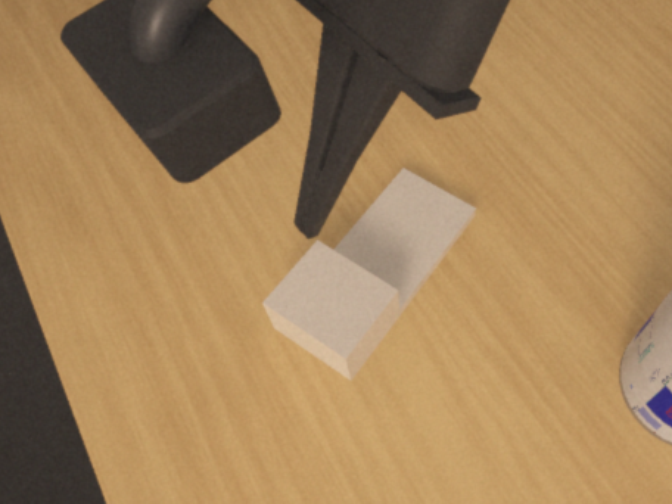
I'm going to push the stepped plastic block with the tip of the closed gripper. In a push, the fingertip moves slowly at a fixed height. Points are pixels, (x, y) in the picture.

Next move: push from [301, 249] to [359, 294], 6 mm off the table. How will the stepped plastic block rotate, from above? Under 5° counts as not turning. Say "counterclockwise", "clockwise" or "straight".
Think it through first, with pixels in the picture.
In the picture, it goes mostly right.
The center of mass is at [356, 285]. Projected to the push's height, it's at [357, 291].
The push's line passes through the center of mass.
Pushing right, through the center of mass, slides it with almost no turn.
Answer: straight
